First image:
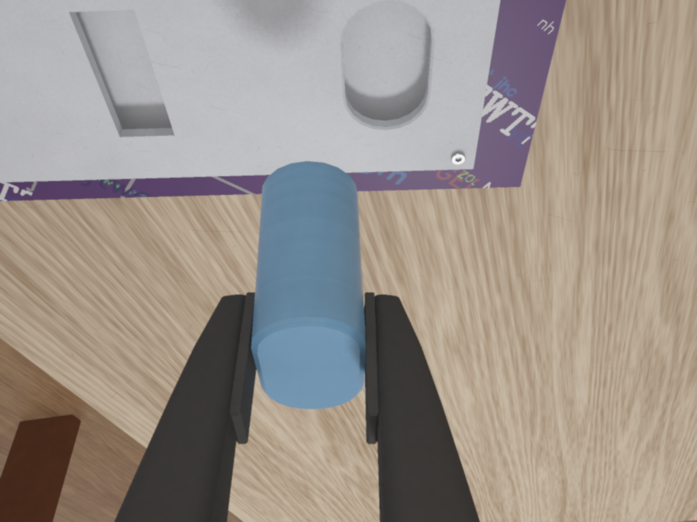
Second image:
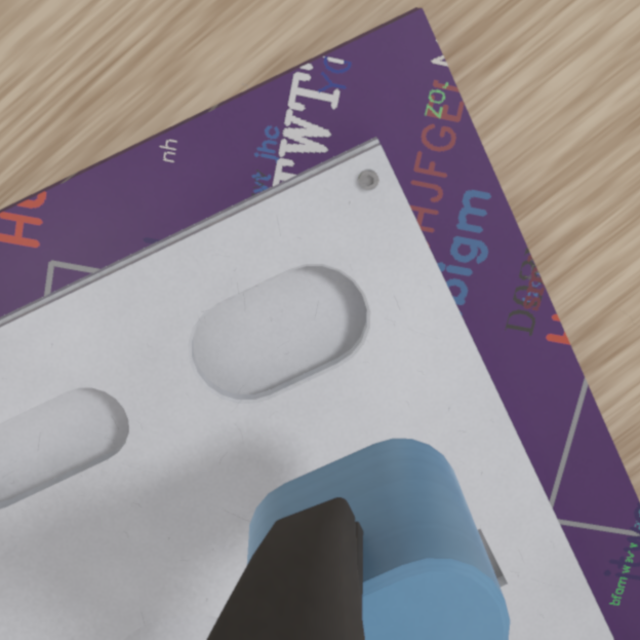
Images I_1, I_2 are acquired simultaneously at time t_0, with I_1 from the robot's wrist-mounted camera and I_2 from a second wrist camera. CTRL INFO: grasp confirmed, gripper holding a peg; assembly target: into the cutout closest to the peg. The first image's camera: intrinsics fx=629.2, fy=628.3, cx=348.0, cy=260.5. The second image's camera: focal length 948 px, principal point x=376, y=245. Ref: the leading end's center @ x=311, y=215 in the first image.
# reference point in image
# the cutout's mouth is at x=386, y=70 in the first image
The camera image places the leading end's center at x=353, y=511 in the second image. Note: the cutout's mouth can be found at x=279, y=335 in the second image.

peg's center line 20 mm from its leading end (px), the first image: x=311, y=284
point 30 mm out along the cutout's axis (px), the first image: x=391, y=142
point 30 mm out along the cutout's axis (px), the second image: x=275, y=389
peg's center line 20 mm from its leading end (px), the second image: x=363, y=574
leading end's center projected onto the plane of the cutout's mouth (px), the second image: x=342, y=398
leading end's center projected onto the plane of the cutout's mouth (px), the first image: x=317, y=90
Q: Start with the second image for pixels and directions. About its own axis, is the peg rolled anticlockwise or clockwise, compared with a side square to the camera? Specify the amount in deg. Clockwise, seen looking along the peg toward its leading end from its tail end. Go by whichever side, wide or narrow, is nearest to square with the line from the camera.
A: 16 degrees anticlockwise
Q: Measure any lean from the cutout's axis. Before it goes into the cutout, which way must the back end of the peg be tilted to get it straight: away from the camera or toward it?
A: The back end must be tilted 2° away from the camera.
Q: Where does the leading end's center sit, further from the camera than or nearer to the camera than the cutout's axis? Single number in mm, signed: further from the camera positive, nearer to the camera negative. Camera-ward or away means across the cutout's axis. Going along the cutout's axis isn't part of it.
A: 15.4
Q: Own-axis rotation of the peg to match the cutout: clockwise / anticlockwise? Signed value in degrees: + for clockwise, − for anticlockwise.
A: -2
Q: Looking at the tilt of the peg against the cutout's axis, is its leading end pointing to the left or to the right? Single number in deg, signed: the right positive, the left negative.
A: -1
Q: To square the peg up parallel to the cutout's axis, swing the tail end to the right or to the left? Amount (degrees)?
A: 1 degree left
